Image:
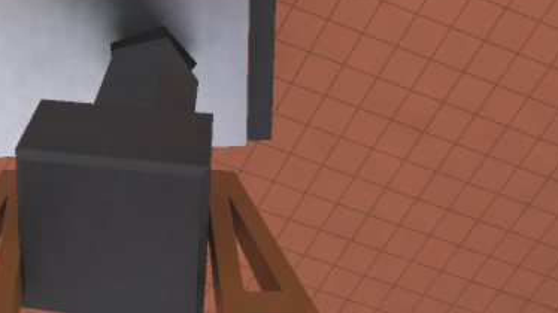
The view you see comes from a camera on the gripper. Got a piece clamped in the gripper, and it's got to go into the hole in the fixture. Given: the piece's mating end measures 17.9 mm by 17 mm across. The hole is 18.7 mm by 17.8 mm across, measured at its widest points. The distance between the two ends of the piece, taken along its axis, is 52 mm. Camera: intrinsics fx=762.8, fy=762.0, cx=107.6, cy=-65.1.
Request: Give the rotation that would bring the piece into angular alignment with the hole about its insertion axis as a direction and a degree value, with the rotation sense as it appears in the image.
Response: anticlockwise 3 deg

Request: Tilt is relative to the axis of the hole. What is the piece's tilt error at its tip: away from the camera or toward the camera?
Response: The tip is off by 6° away from the camera.

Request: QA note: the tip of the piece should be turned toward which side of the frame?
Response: Left
